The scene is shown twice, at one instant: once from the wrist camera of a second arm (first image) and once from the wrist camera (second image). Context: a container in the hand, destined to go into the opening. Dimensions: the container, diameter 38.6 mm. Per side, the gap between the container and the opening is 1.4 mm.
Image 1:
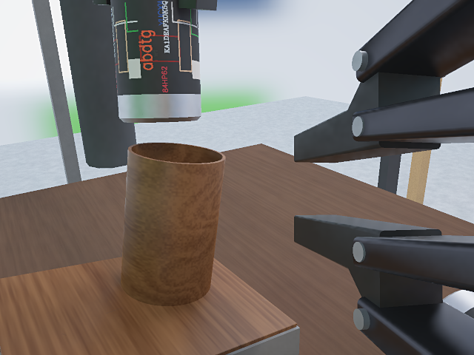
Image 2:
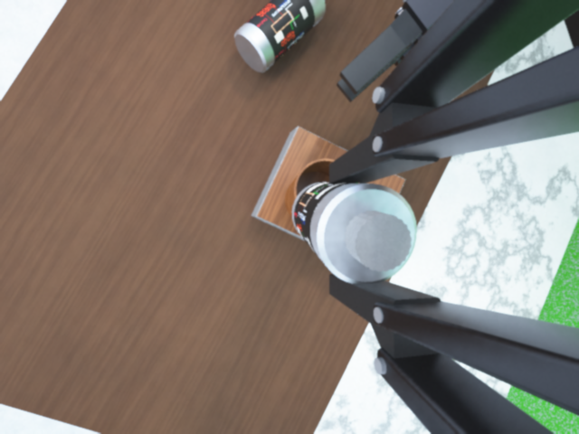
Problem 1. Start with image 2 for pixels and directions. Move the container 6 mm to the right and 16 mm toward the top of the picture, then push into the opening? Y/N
No. Swing the container's back end 9° toward the top of the picture, pivoting on its leading end. Then make that move, and guide it straight in.
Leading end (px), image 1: [161, 121]
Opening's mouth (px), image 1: [177, 152]
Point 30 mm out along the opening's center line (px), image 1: [183, 85]
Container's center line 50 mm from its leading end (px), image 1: [155, 10]
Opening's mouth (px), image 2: [326, 190]
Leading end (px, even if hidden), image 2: [321, 212]
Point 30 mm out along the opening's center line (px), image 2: [338, 184]
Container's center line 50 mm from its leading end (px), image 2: [345, 224]
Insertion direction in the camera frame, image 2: [-0.10, 0.03, 0.99]
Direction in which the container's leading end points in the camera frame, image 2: [-0.10, -0.13, 0.99]
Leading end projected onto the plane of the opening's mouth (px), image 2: [317, 213]
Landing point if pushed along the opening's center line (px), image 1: [159, 144]
